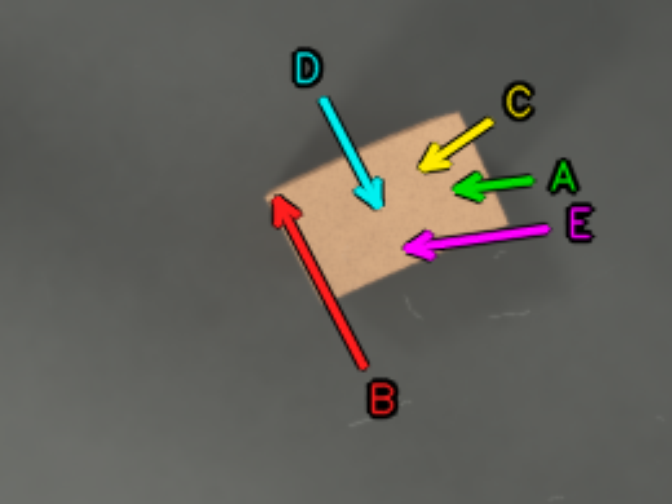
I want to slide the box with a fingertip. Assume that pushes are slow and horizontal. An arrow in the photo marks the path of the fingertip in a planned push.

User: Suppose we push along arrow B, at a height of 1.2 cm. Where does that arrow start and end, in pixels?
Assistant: From [363, 365] to [277, 200]

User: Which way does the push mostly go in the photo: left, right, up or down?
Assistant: up

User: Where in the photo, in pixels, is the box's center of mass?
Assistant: [380, 202]

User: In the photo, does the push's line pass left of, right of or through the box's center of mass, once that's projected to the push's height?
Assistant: Left of it

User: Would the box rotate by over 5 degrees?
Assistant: Yes.
